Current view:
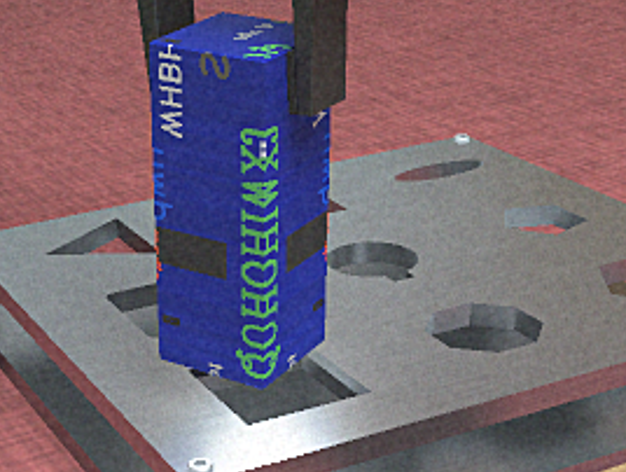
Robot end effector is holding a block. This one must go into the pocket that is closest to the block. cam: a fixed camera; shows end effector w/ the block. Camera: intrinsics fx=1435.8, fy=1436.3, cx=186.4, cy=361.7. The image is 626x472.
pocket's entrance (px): (277, 381)
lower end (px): (242, 350)
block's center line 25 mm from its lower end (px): (242, 264)
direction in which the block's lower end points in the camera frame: [0.02, 0.88, 0.47]
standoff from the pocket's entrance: 11.3 mm
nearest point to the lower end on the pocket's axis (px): (276, 343)
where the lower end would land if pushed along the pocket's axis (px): (244, 388)

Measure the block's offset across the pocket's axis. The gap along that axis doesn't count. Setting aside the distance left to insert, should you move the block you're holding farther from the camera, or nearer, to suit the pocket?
Farther

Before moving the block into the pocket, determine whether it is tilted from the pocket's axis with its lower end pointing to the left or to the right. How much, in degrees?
2° left

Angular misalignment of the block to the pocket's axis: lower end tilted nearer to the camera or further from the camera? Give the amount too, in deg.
2° further

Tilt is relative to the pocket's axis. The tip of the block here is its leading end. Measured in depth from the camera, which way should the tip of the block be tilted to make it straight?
Toward the camera

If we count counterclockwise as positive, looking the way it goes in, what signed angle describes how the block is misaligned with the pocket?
31°

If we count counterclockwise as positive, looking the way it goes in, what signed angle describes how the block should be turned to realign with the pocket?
-31°
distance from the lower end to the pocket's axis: 9.8 mm
